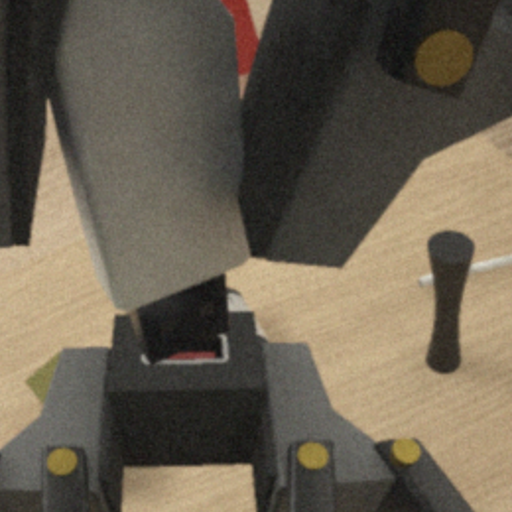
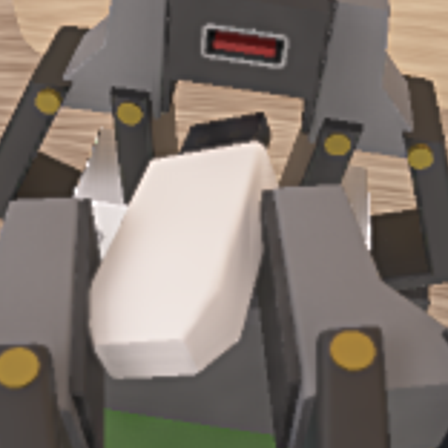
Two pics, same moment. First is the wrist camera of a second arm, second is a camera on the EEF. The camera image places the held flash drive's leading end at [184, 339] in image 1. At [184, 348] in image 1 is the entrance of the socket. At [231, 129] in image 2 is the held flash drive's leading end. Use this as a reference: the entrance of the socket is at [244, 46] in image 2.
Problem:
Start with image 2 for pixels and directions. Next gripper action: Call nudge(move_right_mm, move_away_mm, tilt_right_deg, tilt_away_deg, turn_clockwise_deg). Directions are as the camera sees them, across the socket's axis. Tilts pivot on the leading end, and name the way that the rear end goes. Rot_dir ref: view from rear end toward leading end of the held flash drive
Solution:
nudge(-0.3, -8.2, 6, 3, 25)

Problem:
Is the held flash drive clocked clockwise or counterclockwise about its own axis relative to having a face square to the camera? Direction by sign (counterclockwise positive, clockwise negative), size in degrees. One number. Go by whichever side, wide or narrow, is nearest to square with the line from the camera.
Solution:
36

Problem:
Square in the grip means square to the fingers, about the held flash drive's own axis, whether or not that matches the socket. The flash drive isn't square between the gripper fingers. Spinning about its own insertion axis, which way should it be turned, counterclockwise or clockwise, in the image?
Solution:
clockwise
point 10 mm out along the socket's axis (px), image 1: [183, 303]
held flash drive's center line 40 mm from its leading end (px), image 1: [134, 38]
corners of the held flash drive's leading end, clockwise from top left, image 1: [137, 346], [215, 313], [231, 331], [151, 367]
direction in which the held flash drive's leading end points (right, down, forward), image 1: [0.10, 0.66, 0.75]
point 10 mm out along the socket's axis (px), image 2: [238, 79]
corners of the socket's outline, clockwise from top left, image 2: [206, 27], [285, 39], [281, 65], [204, 53]
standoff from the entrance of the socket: 11.4 mm
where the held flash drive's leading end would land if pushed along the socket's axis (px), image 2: [238, 89]
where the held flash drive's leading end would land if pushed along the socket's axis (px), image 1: [185, 389]
